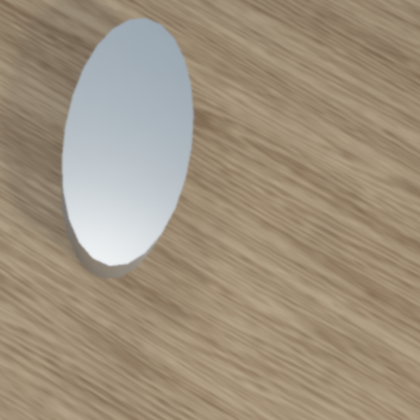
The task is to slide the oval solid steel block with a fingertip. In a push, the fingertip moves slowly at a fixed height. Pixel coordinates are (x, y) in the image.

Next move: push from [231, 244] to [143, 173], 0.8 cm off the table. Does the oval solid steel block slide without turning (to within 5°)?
Yes
